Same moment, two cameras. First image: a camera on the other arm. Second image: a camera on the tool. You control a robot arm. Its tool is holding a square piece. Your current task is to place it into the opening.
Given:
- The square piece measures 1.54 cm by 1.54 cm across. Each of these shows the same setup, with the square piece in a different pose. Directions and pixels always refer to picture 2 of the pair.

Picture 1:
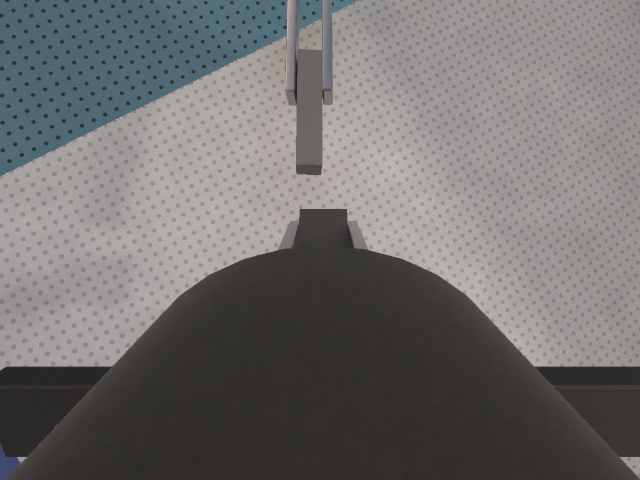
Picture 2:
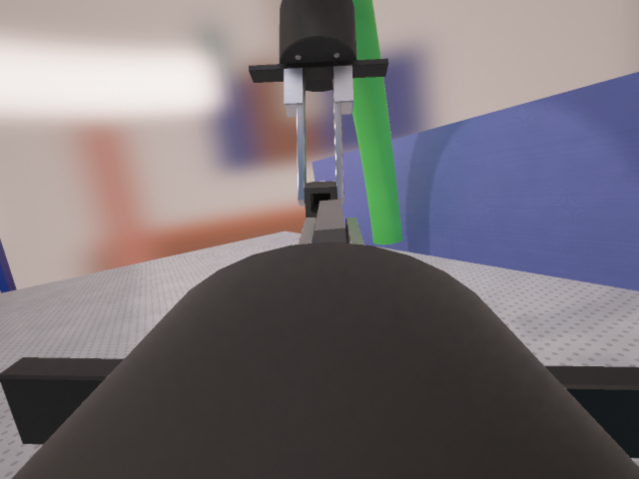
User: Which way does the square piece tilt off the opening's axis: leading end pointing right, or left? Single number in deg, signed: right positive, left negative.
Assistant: 0
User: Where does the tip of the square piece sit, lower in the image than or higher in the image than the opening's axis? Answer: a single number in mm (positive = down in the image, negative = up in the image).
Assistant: 0
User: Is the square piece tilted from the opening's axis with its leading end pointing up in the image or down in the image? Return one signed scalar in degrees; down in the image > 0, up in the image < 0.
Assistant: 0
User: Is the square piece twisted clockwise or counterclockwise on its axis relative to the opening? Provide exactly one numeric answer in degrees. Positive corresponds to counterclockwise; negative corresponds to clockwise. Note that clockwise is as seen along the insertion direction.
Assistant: 3
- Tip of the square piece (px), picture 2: [331, 210]
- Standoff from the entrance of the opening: 28 mm

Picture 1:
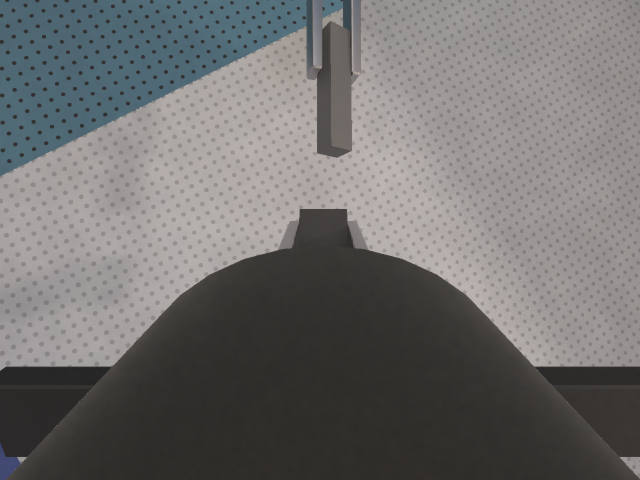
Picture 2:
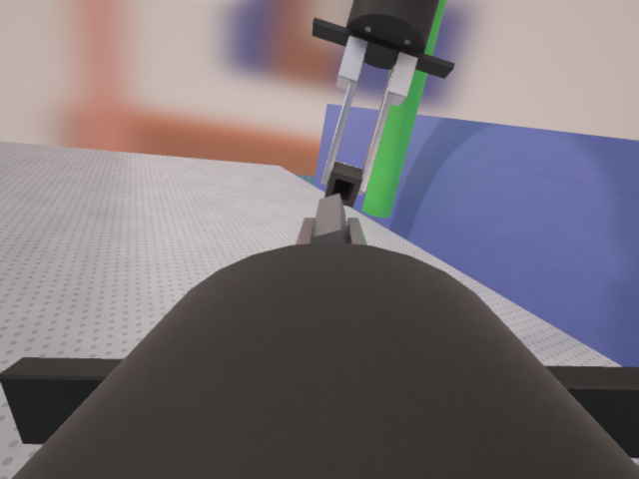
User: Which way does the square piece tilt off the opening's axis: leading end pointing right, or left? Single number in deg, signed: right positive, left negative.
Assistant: -2
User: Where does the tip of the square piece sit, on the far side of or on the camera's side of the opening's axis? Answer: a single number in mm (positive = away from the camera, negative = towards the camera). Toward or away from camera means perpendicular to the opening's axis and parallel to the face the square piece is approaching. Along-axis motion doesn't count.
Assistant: -1
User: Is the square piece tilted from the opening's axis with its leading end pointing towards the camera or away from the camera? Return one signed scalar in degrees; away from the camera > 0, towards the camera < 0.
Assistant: 7
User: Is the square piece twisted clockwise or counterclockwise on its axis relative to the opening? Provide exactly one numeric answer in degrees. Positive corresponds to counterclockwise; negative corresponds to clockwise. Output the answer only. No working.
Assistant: 34
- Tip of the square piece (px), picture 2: [332, 206]
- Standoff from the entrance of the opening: 40 mm

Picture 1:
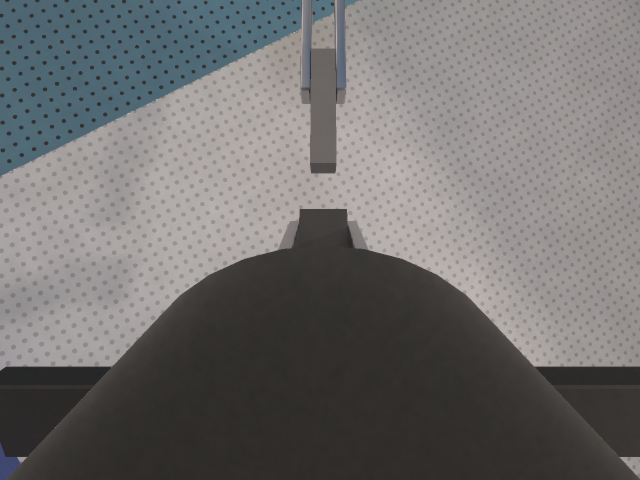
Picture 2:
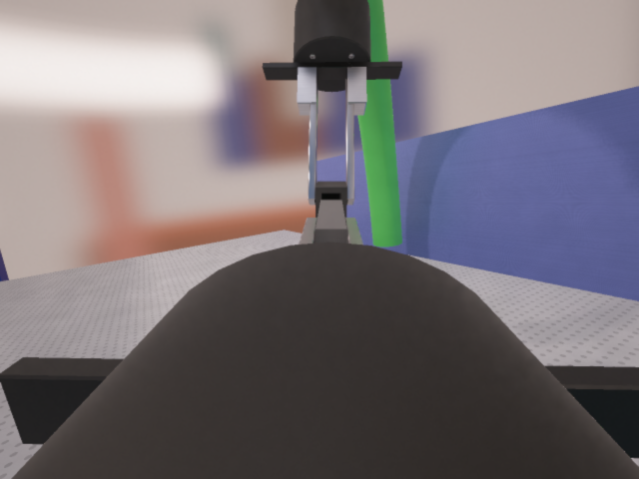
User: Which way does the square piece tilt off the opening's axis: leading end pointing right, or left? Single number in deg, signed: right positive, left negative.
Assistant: 0
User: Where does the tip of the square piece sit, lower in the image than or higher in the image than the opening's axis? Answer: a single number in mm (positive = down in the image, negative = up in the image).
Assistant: 0
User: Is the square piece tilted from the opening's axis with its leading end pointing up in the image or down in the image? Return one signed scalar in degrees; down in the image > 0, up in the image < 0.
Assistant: 0
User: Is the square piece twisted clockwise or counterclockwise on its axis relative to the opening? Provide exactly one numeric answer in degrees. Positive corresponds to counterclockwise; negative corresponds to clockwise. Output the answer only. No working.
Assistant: 0
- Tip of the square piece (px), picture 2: [331, 210]
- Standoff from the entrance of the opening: 29 mm

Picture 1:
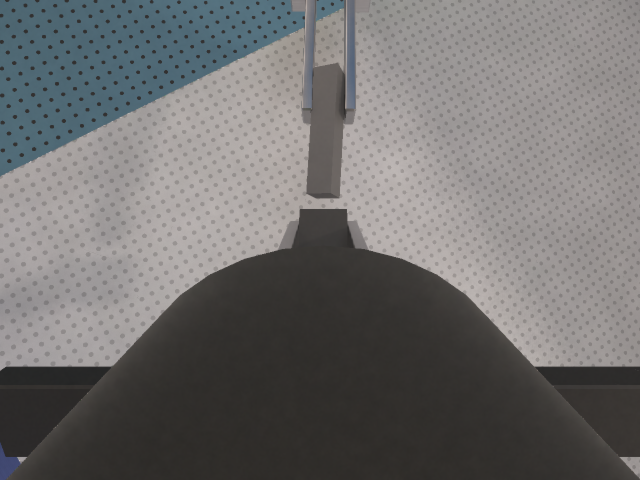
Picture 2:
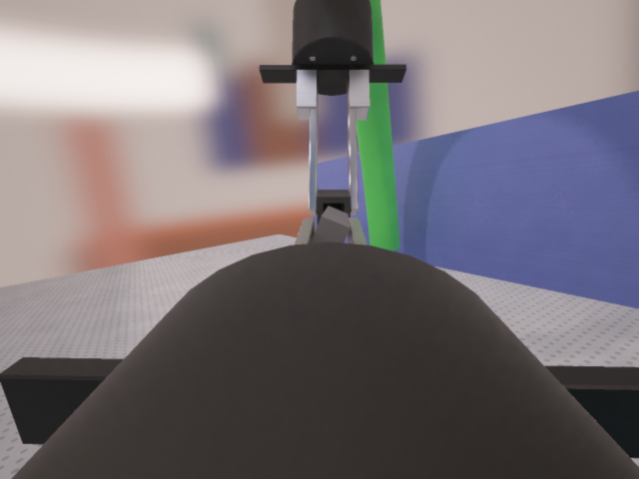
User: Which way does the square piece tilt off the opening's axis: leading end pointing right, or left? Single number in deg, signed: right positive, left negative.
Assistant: 3
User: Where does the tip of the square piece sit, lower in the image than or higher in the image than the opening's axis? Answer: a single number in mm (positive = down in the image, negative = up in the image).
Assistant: 2
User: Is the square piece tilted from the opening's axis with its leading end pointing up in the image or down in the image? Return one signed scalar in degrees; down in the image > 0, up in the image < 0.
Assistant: 8
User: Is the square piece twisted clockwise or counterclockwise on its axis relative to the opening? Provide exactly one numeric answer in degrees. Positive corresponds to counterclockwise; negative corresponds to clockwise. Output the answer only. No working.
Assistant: -22
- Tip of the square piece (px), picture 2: [334, 219]
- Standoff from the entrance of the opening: 12 mm

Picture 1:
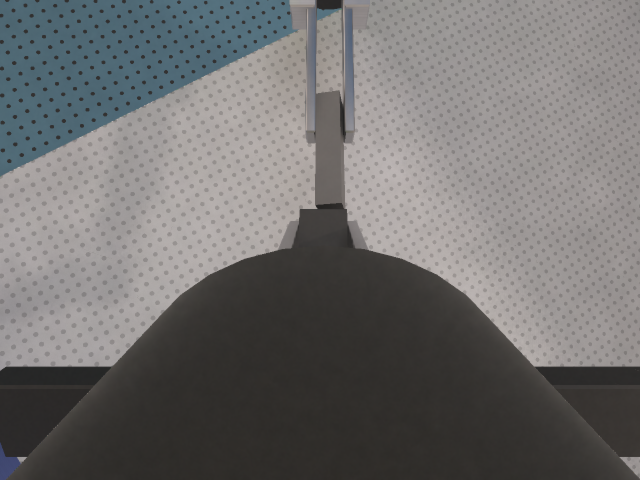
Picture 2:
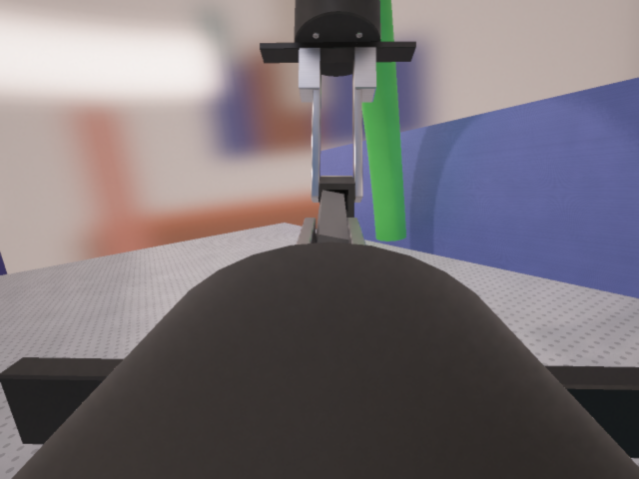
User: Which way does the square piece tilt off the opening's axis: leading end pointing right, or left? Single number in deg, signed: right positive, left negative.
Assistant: 0
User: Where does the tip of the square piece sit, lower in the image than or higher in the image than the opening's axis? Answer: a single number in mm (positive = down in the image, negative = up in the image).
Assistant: 0
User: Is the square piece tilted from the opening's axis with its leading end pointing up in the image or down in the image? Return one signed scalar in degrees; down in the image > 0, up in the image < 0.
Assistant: -6
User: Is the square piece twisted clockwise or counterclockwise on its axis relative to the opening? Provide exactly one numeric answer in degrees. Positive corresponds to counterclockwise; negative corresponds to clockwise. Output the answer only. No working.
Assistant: -11
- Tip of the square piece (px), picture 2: [331, 202]
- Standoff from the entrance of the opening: 4 mm

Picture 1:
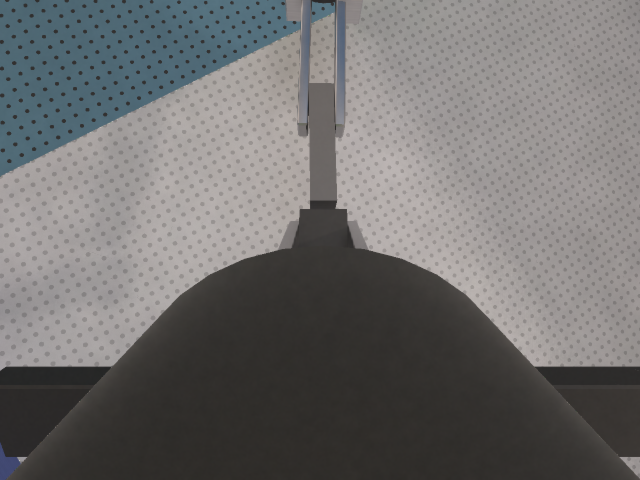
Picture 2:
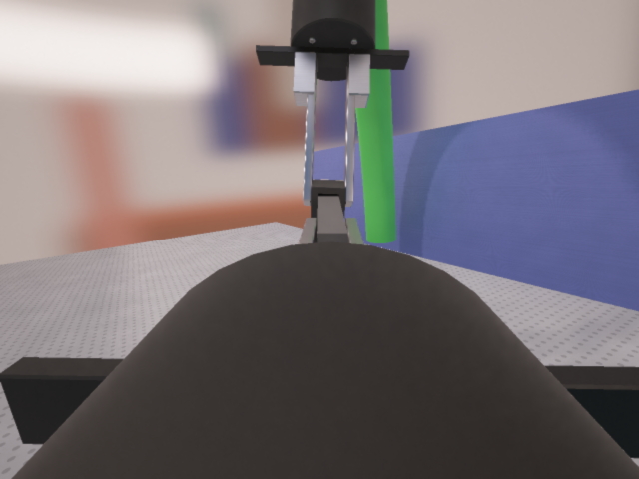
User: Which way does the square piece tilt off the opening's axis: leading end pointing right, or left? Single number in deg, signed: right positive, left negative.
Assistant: -1
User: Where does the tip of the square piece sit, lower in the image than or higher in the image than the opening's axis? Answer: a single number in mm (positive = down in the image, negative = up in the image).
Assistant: 0
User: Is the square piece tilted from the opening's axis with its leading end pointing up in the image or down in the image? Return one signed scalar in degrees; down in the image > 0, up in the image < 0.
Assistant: -2
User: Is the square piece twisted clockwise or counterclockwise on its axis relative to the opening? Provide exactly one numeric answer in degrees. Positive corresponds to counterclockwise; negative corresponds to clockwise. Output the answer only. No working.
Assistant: 2
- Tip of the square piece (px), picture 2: [328, 206]
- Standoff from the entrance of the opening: 6 mm
